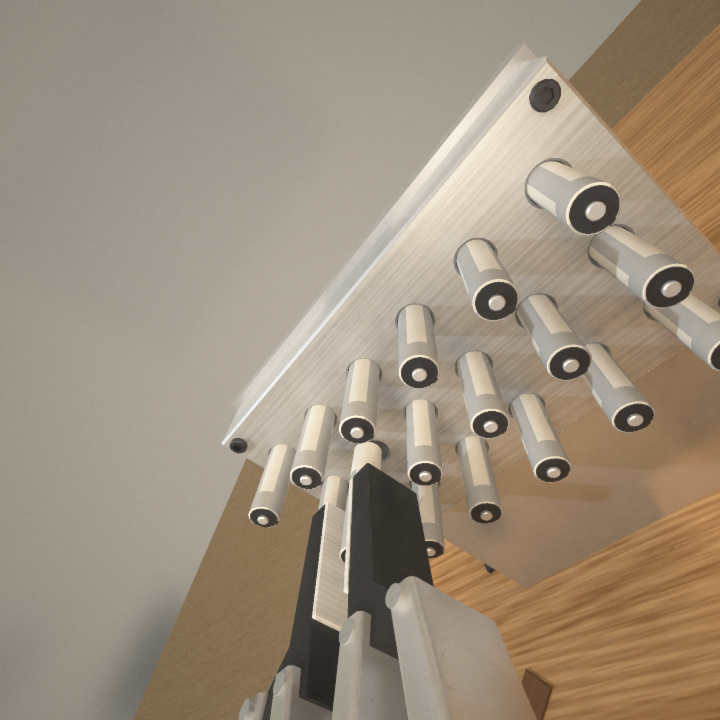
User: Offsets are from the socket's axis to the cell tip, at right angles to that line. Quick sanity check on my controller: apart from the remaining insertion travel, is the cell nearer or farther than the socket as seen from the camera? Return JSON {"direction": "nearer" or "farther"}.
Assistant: {"direction": "nearer"}
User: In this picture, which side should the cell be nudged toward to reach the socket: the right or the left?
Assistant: It should be nudged toward the right.
